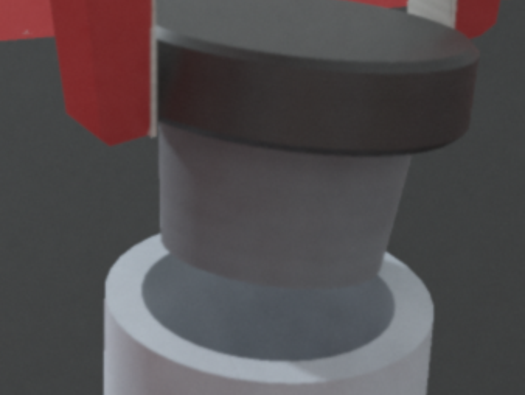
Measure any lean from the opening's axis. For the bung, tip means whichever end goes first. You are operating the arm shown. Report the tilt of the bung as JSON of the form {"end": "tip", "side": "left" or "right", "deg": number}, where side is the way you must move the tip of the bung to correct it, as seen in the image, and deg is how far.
{"end": "tip", "side": "right", "deg": 4}
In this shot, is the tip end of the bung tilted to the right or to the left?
It's tilted to the left.
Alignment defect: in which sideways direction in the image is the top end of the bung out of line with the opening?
Right
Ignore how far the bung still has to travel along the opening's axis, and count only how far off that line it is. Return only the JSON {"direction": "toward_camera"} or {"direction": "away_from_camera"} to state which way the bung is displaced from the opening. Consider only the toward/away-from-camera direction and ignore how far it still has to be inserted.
{"direction": "away_from_camera"}
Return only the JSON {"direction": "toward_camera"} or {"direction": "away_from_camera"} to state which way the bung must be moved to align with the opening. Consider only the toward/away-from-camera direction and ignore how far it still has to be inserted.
{"direction": "toward_camera"}
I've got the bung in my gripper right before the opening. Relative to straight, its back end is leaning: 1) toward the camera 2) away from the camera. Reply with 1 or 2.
2
